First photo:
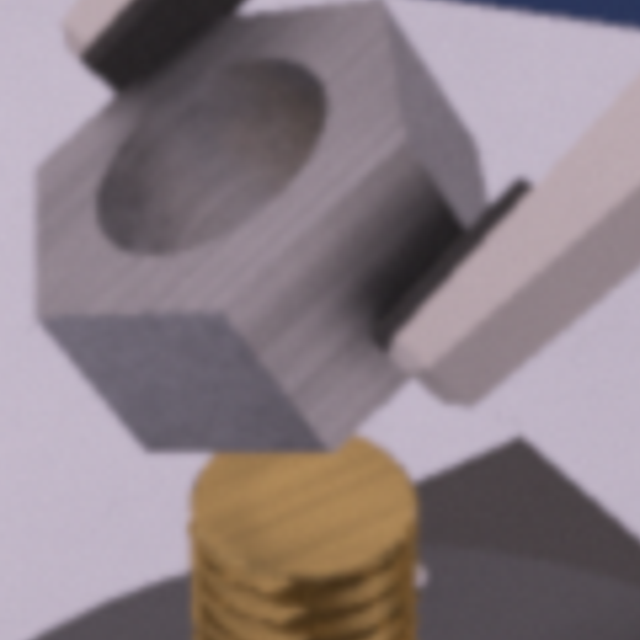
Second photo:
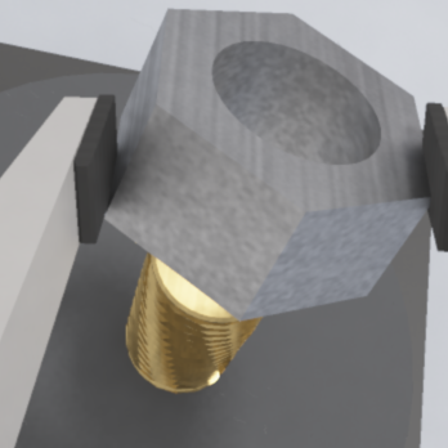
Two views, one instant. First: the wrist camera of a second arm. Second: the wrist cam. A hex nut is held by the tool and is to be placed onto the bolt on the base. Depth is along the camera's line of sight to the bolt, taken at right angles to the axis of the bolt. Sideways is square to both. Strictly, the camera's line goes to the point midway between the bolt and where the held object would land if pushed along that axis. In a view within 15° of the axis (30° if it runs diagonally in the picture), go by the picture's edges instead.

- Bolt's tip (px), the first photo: (302, 493)
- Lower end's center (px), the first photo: (314, 297)
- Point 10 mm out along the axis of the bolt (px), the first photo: (300, 416)
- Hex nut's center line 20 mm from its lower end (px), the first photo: (211, 157)
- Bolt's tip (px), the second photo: (221, 253)
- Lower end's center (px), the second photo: (239, 205)
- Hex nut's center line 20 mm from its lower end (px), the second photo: (297, 101)
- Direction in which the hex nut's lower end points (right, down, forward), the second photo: [-0.40, 0.74, 0.54]
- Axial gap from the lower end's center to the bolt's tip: 25 mm
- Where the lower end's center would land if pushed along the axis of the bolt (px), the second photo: (214, 259)
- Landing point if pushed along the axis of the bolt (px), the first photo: (318, 493)
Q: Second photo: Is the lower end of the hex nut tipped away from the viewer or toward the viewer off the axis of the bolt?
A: Toward
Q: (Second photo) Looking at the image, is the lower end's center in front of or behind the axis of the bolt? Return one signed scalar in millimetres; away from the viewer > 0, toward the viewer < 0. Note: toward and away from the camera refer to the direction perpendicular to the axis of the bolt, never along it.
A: -2
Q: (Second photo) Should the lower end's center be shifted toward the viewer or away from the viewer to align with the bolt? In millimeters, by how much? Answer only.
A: Away, 2 mm
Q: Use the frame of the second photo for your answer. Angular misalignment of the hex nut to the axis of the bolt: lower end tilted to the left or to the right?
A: Left
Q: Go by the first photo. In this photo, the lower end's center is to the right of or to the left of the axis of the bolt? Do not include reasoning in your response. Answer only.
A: Right
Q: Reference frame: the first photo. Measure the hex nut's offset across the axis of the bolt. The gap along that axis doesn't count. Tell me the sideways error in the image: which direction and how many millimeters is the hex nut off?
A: Right, 2 mm
